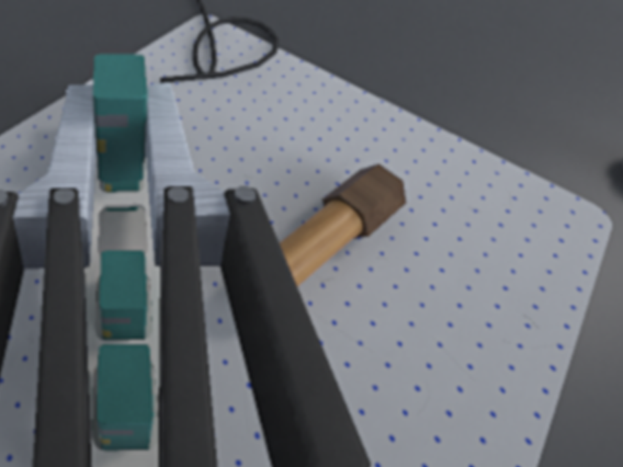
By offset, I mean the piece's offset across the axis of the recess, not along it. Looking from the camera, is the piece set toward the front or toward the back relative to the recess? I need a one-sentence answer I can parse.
It is set toward the back.
